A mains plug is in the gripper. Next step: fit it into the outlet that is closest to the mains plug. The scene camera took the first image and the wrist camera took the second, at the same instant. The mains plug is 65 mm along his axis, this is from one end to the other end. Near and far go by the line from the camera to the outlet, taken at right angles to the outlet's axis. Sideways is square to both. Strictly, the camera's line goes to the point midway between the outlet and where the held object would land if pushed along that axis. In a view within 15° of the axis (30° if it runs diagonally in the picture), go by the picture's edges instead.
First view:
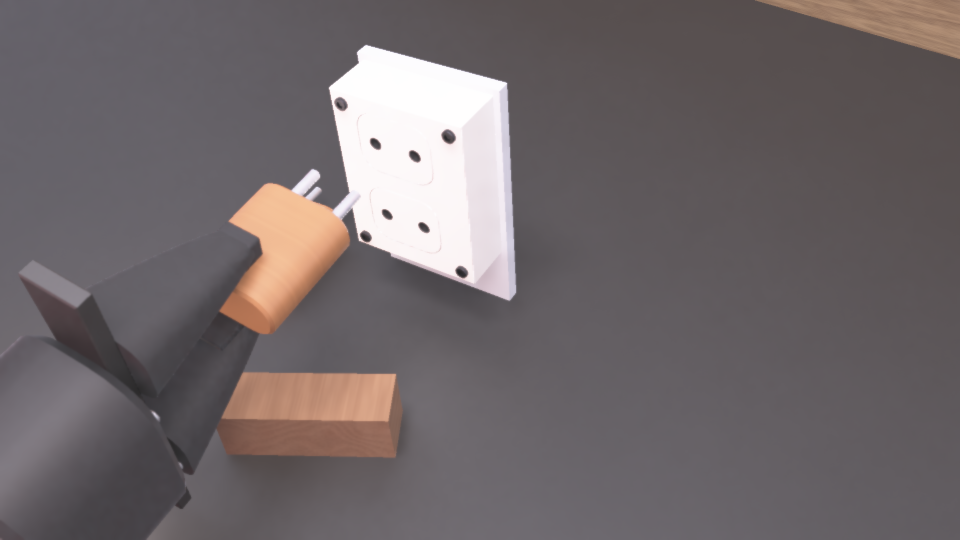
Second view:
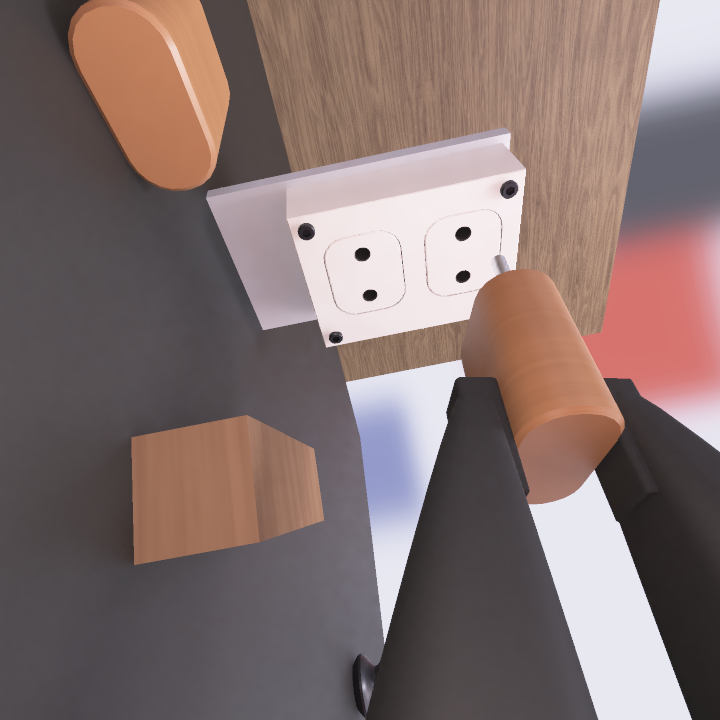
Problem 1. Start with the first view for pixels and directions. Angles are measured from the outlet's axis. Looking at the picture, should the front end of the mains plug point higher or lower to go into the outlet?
lower
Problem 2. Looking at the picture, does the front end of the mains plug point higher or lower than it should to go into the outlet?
higher
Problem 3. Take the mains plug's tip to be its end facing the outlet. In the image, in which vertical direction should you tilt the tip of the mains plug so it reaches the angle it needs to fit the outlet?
Down
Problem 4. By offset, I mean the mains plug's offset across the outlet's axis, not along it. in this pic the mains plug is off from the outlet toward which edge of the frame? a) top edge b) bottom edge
a
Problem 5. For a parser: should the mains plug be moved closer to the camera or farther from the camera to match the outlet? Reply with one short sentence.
It should be moved closer to the camera.
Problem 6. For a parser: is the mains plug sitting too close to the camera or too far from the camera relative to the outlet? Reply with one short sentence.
It is too far from the camera.
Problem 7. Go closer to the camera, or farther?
Closer.
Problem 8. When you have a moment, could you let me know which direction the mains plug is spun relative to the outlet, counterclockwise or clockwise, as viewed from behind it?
Clockwise
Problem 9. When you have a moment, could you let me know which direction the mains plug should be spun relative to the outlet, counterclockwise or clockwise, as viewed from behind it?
Counterclockwise
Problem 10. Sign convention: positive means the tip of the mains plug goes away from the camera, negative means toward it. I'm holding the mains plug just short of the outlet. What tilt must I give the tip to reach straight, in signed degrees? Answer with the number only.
4
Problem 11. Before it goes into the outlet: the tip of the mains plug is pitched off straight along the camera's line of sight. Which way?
Toward the lens
